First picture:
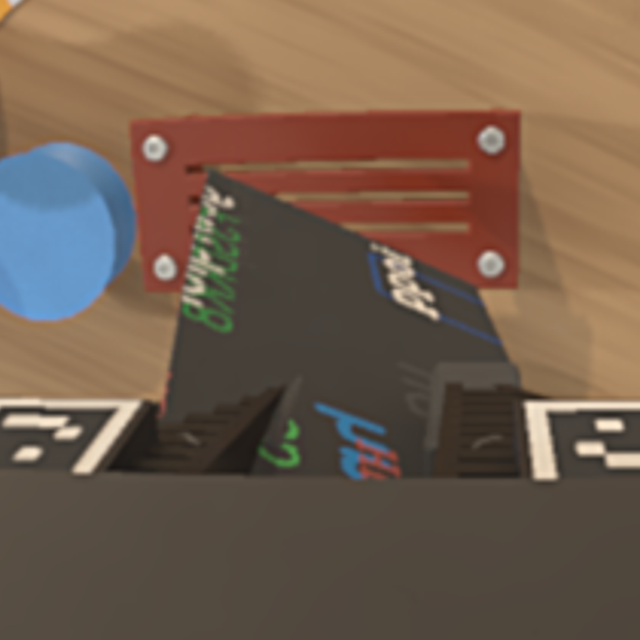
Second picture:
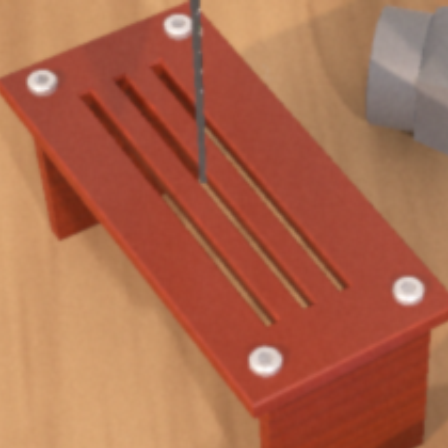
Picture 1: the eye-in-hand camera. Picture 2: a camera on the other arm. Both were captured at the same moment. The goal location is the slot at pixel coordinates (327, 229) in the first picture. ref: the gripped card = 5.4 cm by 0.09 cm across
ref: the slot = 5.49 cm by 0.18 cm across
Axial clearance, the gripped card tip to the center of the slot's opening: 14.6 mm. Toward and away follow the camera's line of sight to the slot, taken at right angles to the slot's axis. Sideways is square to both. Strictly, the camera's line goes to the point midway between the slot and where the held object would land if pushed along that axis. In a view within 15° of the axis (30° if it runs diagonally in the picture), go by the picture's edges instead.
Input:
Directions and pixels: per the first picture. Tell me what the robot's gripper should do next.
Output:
Tilt the gripped card's tail end 13.0° to the left, pivoting on its tip. Roll it 29.2° anticlockwise, as seen from its tail end. Shift the gripped card 3.3 mm to the left and 6.0 mm away from the viewer. Then push it straight in.

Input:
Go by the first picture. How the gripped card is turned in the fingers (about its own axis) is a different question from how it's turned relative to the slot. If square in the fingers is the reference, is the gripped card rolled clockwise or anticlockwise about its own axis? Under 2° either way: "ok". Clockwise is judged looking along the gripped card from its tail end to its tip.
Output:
clockwise

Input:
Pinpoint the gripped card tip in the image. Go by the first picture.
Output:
(346, 230)

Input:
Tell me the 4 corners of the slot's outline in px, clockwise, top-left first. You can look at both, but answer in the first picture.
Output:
(194, 227), (465, 224), (465, 233), (194, 236)

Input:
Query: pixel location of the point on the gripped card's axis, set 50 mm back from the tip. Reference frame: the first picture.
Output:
(372, 367)

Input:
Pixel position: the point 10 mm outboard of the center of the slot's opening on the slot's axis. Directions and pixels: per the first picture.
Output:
(319, 242)

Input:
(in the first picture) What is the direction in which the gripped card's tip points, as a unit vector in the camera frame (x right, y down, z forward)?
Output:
[-0.18, -0.49, 0.85]

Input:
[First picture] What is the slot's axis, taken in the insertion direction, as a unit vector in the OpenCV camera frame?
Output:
[0.00, -0.37, 0.93]

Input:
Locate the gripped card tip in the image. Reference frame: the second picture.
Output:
(200, 81)

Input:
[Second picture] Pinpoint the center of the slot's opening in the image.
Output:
(246, 169)

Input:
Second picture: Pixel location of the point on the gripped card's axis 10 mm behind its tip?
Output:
(196, 17)

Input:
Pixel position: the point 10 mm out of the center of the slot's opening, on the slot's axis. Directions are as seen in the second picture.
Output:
(243, 120)

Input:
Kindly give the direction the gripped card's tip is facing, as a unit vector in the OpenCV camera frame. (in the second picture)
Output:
[-0.05, 0.69, 0.72]

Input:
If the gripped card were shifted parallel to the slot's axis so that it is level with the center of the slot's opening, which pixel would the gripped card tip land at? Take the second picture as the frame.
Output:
(206, 155)

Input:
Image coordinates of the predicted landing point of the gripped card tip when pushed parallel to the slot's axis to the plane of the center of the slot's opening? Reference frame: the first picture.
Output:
(355, 211)

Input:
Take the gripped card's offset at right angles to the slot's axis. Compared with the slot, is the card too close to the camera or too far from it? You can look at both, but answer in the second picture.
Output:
Too far

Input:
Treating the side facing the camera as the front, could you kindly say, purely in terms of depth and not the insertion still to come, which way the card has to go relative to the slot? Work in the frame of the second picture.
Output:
Toward the front
